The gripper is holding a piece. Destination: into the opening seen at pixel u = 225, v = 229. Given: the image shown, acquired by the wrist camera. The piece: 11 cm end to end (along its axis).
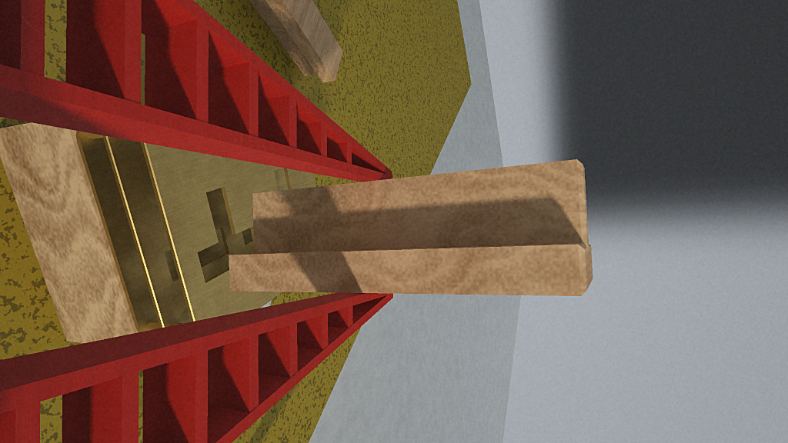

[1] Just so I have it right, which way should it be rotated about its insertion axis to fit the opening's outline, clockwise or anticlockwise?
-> Anticlockwise

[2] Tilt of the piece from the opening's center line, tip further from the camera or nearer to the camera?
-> Further

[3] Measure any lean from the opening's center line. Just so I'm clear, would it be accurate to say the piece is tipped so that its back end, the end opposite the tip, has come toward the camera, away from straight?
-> Yes

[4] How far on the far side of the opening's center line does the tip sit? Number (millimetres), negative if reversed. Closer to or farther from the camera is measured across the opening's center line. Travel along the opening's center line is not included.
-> -15.9

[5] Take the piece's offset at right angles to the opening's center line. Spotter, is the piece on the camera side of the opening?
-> Yes

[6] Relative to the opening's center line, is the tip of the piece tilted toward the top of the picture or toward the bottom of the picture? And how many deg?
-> Down, 1.4°
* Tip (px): (260, 240)
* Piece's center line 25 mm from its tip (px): (317, 237)
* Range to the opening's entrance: 20.6 cm
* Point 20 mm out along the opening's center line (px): (263, 227)
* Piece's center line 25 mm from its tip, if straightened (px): (319, 238)
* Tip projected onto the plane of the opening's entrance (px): (195, 241)
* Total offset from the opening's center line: 16.6 mm
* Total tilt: 3.1°
